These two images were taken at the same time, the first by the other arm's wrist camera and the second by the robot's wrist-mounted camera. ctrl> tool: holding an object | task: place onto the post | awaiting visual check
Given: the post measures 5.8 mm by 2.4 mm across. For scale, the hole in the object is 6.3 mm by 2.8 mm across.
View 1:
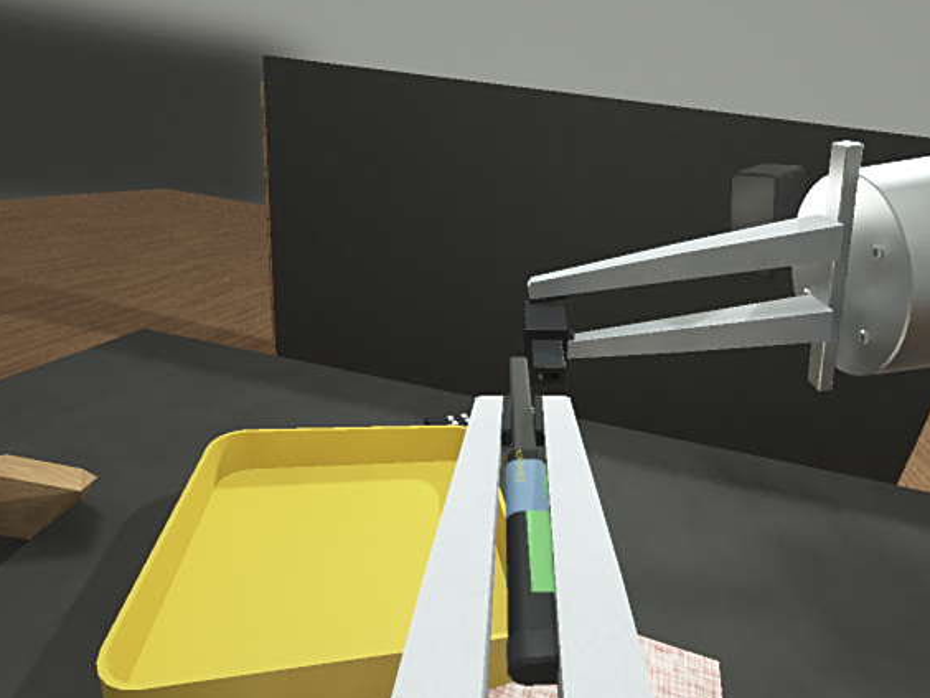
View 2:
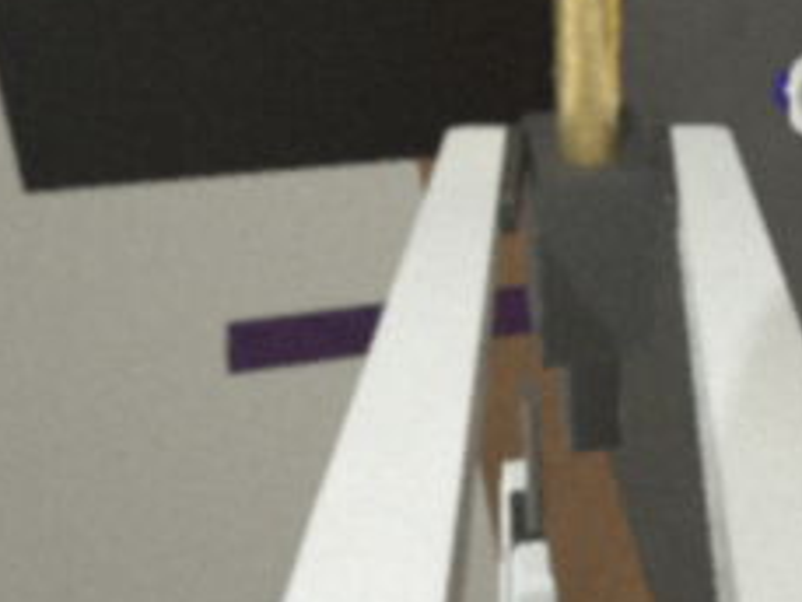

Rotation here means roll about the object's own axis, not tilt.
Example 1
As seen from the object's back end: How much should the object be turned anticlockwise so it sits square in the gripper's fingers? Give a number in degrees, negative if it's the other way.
-10

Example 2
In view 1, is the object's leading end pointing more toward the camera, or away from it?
toward
